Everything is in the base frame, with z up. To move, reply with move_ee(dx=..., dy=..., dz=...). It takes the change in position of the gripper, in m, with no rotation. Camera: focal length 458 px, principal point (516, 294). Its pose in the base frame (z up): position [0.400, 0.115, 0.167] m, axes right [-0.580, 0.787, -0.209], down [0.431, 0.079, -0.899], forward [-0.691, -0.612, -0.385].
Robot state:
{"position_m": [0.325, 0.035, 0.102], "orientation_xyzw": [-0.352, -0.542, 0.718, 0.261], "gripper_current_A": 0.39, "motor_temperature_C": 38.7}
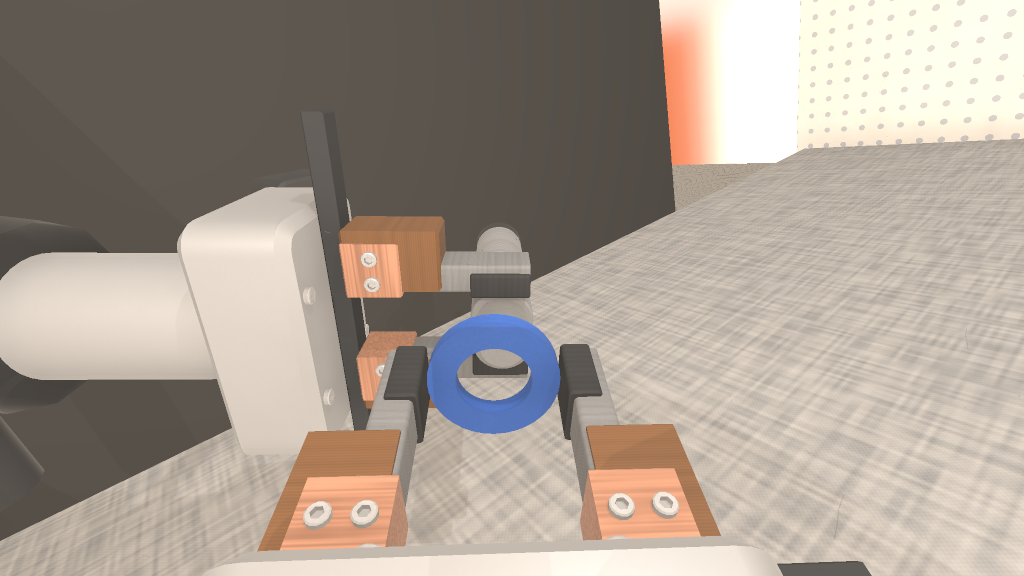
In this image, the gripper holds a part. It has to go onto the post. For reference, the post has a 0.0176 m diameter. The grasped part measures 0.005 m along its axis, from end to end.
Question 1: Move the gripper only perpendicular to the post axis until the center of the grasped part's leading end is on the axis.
move_ee(dx=-0.002, dy=0.002, dz=0.001)
